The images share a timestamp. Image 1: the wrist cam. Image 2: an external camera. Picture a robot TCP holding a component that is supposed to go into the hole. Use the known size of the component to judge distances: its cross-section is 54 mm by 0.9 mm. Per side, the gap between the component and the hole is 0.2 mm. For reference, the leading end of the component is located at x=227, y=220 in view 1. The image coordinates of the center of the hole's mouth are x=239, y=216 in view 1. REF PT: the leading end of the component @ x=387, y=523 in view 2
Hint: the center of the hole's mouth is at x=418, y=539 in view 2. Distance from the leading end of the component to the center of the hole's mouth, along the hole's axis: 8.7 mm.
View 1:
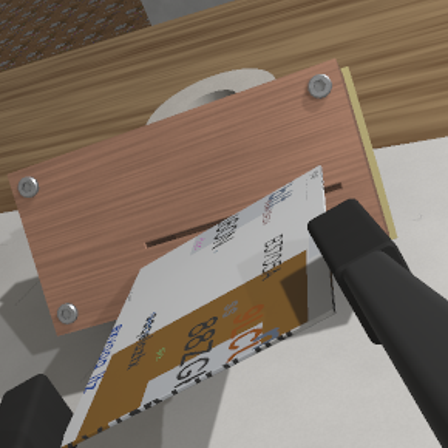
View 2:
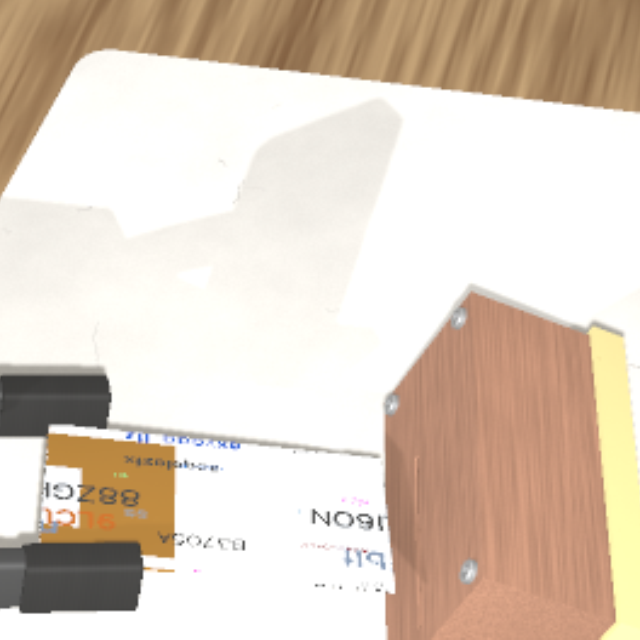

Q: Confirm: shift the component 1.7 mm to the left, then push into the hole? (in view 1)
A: No. That move goes the wrong way. Tilt the component's back end 6.0° to the left and 15.5° toward the top of the picture, pivoting on its tip. Roll it 13.0° clockwise, as seen from its back end. Move the component 1.7 mm to the right. Then guide it straight in.
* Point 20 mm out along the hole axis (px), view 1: x=225, y=220
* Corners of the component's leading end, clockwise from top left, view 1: x=145, y=265, x=315, y=167, x=316, y=170, x=146, y=268
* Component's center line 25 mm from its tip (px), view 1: x=219, y=254
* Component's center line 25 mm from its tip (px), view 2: x=289, y=513
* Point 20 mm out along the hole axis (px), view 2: x=347, y=515
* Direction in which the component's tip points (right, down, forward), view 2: [0.97, 0.14, 0.22]
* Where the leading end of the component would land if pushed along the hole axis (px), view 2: x=418, y=533
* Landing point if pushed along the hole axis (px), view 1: x=233, y=218
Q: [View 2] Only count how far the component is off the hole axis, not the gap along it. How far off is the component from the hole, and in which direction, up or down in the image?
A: 1.3 mm up
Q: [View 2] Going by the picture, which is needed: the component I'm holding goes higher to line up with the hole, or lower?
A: lower
